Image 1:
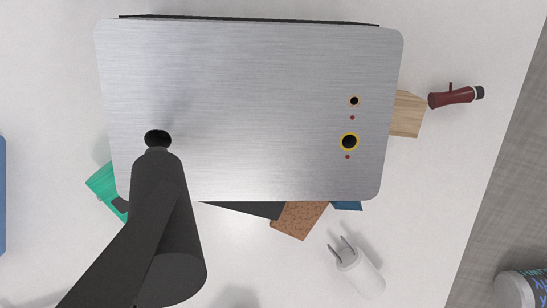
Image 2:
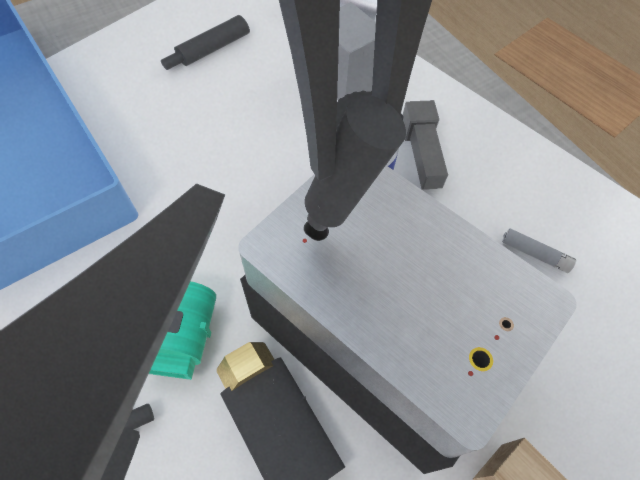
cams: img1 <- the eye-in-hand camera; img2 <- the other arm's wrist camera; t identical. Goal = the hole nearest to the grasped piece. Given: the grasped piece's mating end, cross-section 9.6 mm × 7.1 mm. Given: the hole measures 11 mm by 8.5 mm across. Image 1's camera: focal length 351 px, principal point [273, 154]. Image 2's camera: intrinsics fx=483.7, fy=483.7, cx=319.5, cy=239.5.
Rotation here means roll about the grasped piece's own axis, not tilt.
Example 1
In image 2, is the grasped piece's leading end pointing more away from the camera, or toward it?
Away
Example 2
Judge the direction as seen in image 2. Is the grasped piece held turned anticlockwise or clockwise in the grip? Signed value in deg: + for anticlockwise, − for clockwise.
21
